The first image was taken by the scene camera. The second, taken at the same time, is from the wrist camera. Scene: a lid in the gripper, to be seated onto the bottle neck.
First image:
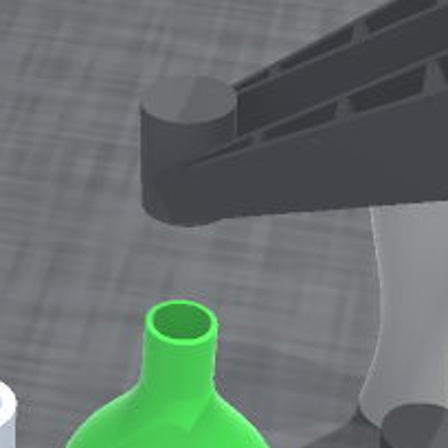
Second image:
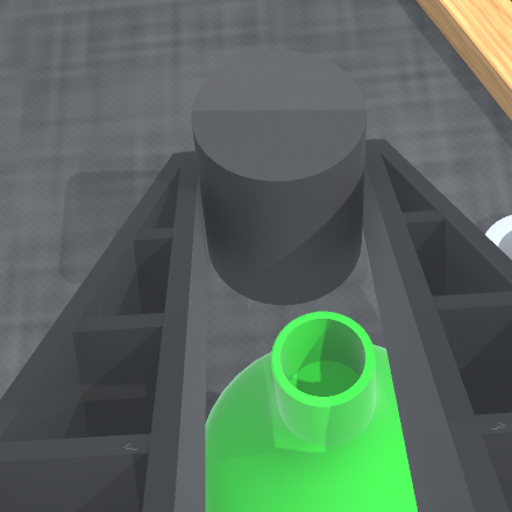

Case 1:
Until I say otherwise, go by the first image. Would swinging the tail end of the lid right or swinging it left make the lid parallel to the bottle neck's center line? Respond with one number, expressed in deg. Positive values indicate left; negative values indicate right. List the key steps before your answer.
Lower end at (189, 202)
20 mm back along its center line: (188, 121)
If it were straight, that would be at (195, 123)
The difference has a component of 6.7 px left
At about 4.83 px/mm, that's 6.7 / 4.83 = 1.4 mm
Its tail end leans asin(1.4 / 20) = 4° that way, so its lower end points right
Answer: -4
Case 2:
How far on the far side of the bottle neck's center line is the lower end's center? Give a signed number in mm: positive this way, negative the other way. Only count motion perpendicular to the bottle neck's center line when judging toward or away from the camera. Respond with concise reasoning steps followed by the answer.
The first image: lower end at (189, 202), bottle neck at (181, 321)
The second image: lower end at (284, 241), bottle neck at (322, 356)
Let g be the gap along the axis, d the offset away from the first image's camera, and s the offset to the right in the first image
s ≈ -0.4 mm
In the first image it looks 25.6 mm out along the axis: 0.79 g + 0.62 d = 25.6
In the second image it looks -3.7 mm across the axis (right is positive): 0.99 d + 0.12 s = -3.7
Solving: g = 35.3 mm, d = -3.7 mm
Answer: -3.7
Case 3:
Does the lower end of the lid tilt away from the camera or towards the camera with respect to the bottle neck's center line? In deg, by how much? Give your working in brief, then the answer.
If it were straight, the lid would be seen about 55° from end-on
It's seen about 58° from end-on
Its tail end leans 58 - 55 = 3° away from the camera, so its lower end points towards the camera
Answer: 3° towards
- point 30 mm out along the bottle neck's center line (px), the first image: (190, 212)
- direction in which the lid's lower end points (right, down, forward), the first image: [0.05, 0.84, 0.53]
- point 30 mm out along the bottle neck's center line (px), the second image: (314, 259)
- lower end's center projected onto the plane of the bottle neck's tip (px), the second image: (299, 358)
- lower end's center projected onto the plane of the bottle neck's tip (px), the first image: (178, 331)
